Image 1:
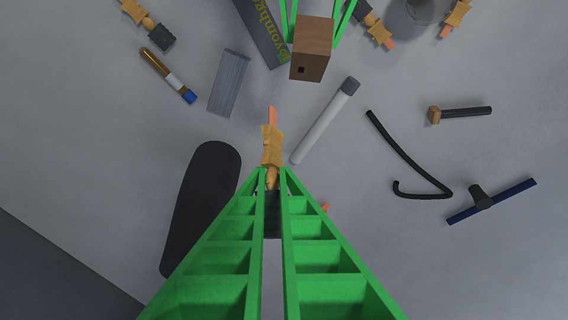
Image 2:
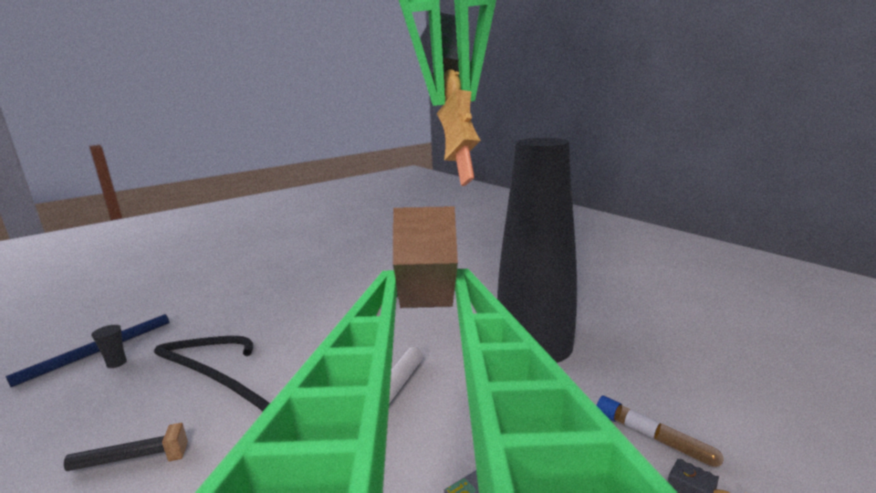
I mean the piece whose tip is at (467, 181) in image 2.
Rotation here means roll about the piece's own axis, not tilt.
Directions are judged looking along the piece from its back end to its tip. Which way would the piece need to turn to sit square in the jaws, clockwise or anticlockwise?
Clockwise
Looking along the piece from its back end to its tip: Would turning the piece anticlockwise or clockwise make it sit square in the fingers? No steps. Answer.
Clockwise
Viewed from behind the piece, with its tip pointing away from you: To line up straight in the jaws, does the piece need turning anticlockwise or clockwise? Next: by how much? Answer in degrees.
Clockwise, 23°
